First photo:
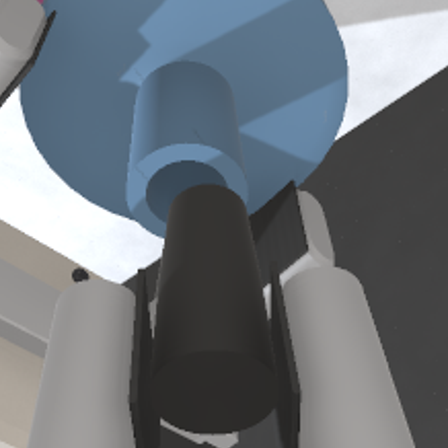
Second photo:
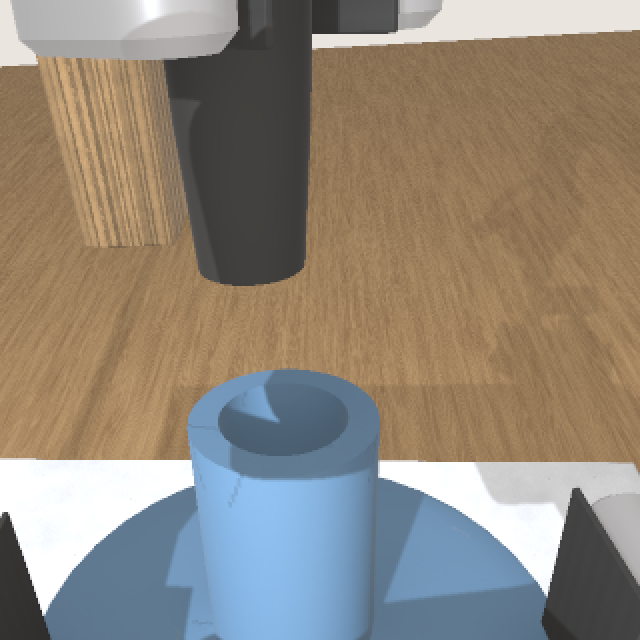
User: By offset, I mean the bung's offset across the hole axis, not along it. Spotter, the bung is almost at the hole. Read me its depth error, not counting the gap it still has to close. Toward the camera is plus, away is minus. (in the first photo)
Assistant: +7.2 mm

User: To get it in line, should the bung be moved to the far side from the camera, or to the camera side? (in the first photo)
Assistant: To the far side from the camera, 7.2 mm.

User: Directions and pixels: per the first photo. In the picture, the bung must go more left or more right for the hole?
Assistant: More left

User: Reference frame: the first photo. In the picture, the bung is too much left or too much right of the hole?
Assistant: Too much right

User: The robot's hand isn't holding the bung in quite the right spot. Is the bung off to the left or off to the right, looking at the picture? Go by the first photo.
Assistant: It's off to the right.
